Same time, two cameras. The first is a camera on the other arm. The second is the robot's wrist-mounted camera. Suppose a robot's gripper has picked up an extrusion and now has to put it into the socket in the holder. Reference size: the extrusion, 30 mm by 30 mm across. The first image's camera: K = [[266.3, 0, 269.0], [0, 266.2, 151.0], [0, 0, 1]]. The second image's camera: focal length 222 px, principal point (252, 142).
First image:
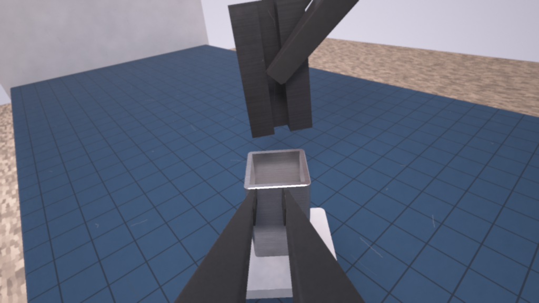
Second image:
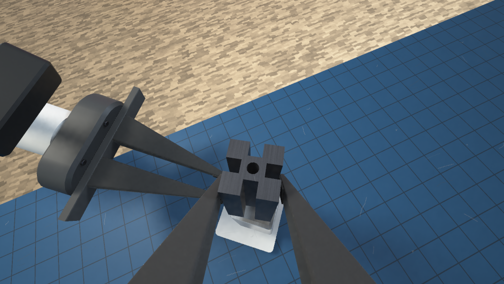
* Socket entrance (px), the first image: (276, 166)
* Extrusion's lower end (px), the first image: (277, 121)
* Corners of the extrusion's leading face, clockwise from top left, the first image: (248, 116), (298, 107), (312, 127), (252, 138)
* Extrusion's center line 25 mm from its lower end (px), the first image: (271, 74)
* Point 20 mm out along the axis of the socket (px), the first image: (274, 137)
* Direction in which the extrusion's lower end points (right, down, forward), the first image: [0.13, 0.86, 0.49]
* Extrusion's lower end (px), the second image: (252, 197)
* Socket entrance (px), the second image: (256, 202)
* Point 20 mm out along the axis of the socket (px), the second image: (254, 197)
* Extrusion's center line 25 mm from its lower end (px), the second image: (252, 187)
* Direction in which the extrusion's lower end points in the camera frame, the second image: [0.00, 0.48, 0.88]
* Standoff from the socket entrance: 30 mm
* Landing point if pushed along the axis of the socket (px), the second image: (255, 204)
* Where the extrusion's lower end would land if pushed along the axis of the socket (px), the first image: (280, 166)
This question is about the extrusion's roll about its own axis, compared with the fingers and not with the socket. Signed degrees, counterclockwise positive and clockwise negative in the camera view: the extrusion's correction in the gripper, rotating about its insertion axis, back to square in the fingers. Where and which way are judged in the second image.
9°
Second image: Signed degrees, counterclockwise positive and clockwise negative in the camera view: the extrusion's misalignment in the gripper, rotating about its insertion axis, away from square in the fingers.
-9°
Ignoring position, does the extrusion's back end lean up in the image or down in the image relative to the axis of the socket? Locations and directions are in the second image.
Up
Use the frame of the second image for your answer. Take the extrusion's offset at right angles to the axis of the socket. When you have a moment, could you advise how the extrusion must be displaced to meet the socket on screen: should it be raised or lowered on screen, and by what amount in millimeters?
Raised, 2 mm
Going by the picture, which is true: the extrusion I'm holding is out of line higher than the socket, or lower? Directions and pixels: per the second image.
lower
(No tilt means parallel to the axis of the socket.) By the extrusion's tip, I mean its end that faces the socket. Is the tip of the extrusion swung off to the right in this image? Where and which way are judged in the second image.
No.
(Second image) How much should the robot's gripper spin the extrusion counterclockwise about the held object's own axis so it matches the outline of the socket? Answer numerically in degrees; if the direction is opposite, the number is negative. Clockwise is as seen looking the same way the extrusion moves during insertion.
-7
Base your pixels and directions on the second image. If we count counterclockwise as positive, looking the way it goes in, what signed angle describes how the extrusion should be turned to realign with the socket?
-7°
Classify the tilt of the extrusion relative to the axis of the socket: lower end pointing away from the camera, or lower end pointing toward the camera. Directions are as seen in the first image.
Toward
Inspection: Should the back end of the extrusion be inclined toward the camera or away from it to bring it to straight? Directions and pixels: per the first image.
The back end should be inclined 4° toward the camera.
